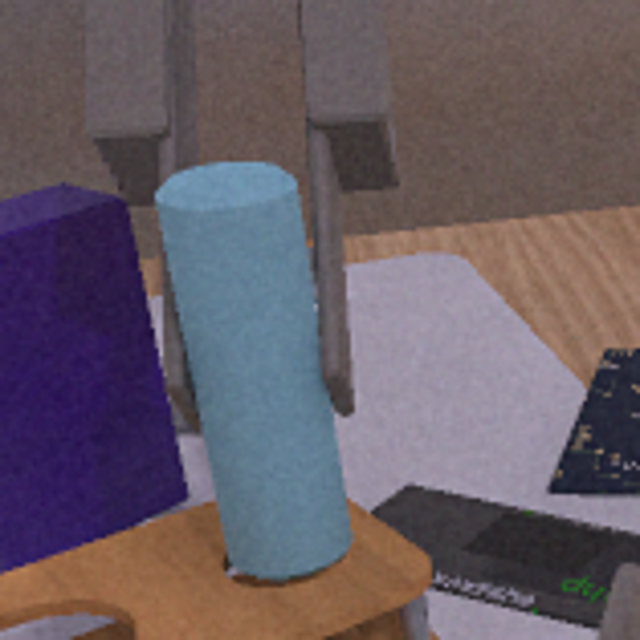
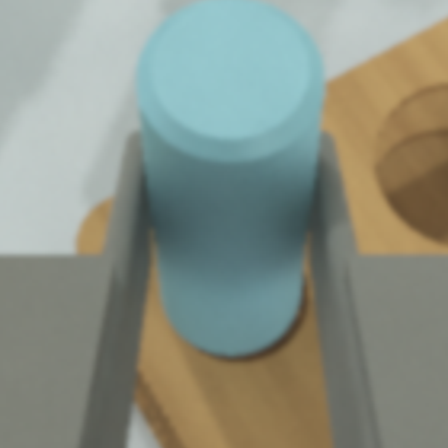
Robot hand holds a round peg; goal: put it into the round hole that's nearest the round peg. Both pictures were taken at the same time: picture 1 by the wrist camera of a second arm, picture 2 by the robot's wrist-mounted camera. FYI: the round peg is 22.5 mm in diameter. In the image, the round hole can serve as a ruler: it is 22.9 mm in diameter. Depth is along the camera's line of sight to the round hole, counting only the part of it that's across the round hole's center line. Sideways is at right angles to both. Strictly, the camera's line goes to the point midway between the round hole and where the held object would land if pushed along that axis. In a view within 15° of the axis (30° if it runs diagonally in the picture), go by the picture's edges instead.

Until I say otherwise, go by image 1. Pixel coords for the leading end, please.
[292, 554]
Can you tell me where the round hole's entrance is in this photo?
[285, 555]
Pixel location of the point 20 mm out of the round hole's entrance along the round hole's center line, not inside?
[268, 461]
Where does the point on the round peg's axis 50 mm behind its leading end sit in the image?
[248, 308]
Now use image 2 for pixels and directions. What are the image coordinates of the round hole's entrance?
[238, 293]
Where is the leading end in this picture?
[230, 291]
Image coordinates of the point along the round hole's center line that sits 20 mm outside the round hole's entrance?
[239, 246]
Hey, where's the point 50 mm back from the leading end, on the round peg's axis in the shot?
[230, 156]
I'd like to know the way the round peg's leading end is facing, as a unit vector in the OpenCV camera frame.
[0.00, 0.53, 0.85]
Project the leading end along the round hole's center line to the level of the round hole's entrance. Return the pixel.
[230, 291]
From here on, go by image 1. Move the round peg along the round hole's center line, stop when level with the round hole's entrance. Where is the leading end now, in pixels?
[292, 555]
